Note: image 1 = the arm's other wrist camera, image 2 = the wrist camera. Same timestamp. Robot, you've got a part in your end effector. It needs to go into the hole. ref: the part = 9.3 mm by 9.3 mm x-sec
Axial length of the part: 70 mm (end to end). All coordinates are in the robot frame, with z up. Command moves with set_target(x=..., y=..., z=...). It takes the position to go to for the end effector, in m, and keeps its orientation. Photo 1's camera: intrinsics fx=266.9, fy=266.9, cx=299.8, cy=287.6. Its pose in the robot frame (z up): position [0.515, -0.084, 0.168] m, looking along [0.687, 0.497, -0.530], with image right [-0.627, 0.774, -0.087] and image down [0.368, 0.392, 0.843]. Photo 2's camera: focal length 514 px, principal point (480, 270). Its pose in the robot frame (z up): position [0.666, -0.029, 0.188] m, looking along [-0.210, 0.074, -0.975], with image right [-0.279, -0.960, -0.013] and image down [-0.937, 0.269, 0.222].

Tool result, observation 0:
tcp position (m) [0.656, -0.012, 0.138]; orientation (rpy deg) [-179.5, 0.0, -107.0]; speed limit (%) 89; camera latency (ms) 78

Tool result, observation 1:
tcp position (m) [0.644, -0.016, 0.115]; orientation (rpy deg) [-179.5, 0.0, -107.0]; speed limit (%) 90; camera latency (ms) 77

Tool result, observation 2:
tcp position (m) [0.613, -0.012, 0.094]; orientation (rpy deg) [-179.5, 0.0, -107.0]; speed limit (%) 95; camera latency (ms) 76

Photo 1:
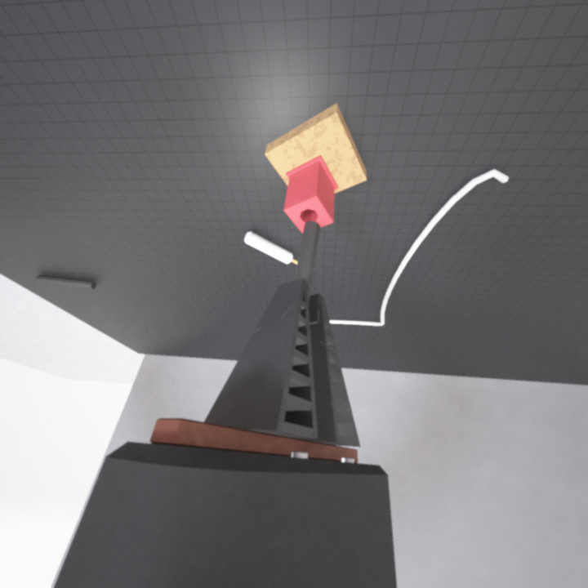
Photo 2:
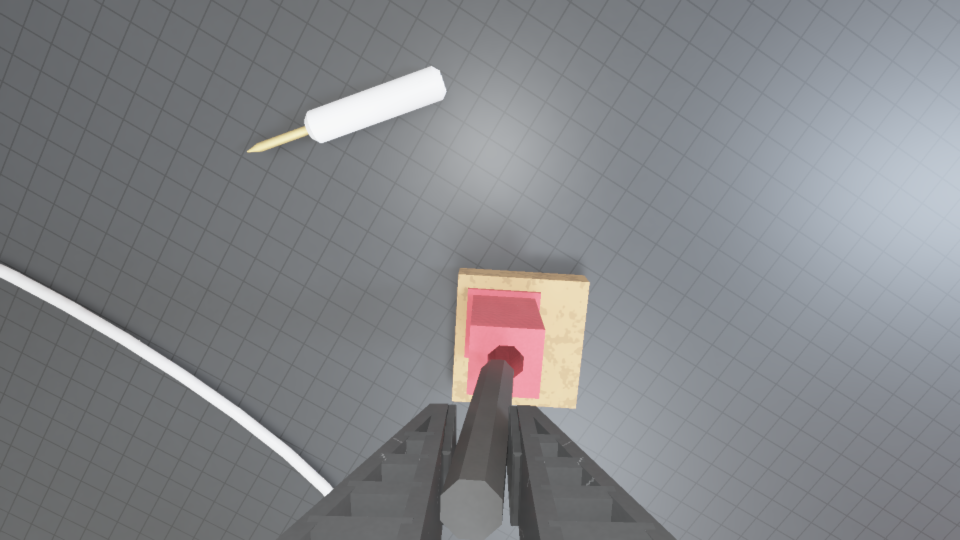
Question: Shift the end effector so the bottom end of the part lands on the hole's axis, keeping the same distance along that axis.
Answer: set_target(x=0.613, y=-0.015, z=0.094)

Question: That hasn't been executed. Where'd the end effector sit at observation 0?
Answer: [0.656, -0.012, 0.138]

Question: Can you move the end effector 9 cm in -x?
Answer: set_target(x=0.523, y=-0.012, z=0.094)
